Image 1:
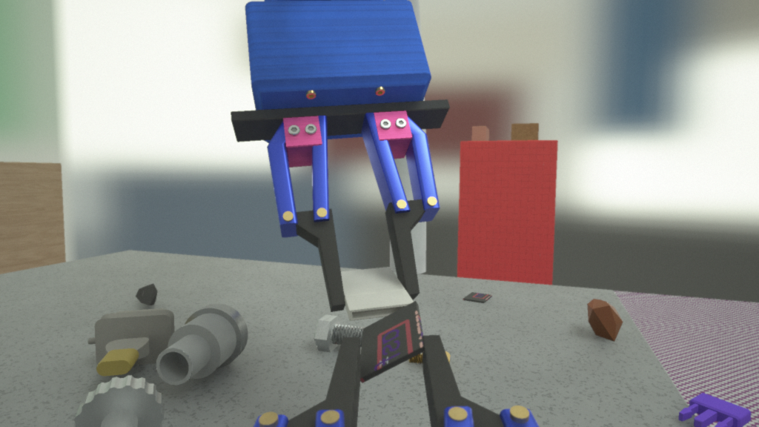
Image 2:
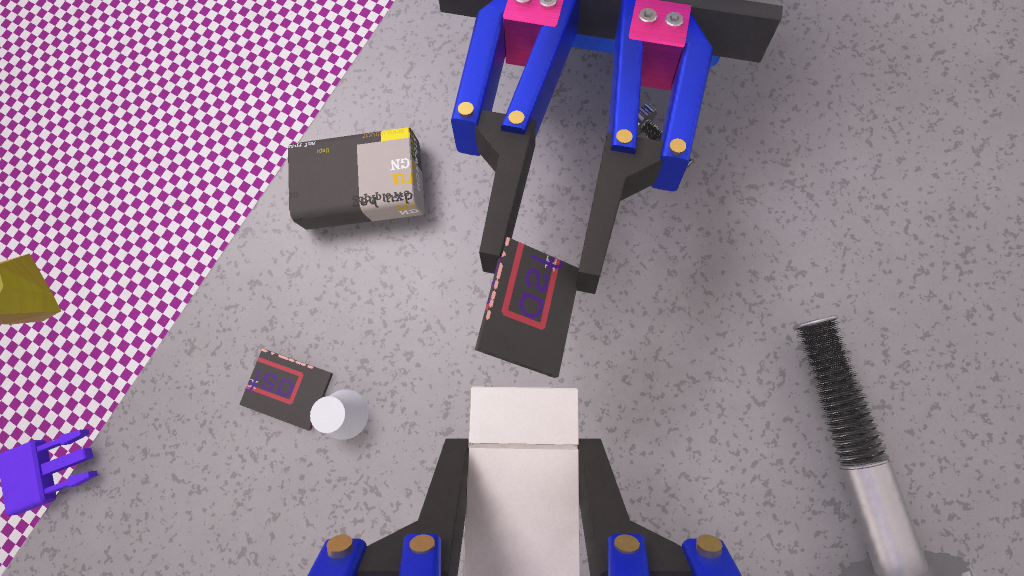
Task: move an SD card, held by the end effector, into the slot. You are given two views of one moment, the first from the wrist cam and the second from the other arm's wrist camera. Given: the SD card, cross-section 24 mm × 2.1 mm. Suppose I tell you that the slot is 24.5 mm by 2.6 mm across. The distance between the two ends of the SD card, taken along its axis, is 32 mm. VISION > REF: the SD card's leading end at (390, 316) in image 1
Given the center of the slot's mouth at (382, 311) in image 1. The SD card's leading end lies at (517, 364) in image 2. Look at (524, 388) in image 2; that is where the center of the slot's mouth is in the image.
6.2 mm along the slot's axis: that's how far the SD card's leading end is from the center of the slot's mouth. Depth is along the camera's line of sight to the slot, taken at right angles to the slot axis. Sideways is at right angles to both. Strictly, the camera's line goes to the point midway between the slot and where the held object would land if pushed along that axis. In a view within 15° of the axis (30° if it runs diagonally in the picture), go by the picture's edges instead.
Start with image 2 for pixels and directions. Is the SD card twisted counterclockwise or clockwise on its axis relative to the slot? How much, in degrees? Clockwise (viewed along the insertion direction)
29° counterclockwise
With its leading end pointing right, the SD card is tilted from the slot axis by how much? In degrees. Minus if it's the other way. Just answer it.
-12
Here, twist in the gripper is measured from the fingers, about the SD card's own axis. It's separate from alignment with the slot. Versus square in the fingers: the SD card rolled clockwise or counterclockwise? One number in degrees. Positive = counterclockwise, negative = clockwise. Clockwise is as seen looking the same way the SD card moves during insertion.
29
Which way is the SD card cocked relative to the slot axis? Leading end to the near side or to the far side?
near side
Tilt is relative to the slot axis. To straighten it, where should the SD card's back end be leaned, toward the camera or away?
It should be leaned toward the camera.
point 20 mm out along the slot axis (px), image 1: (393, 334)
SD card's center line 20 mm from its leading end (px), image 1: (391, 344)
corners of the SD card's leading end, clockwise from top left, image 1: (362, 328), (415, 300), (418, 304), (365, 332)
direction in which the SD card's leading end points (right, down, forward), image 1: [-0.01, -0.26, 0.97]
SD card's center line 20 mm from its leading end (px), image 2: (533, 293)
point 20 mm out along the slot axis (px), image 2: (525, 313)
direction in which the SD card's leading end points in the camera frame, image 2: [-0.22, 0.91, -0.36]
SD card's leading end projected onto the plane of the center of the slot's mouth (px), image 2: (516, 388)
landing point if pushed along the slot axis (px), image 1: (387, 310)
